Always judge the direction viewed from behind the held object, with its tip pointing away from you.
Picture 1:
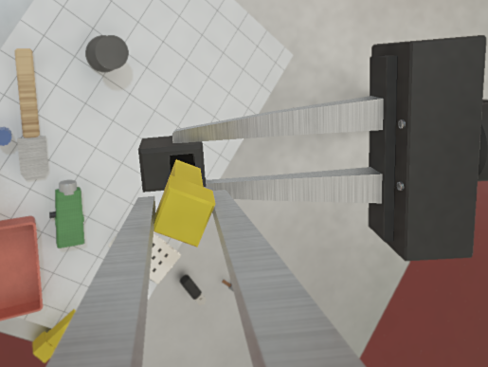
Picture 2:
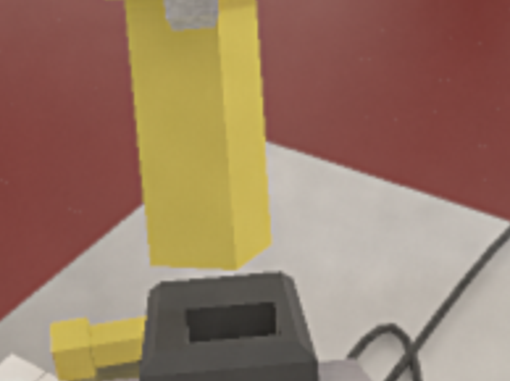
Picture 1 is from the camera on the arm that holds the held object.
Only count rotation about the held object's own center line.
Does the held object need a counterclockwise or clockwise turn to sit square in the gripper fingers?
Counterclockwise
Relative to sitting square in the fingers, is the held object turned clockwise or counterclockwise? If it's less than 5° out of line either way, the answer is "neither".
Clockwise
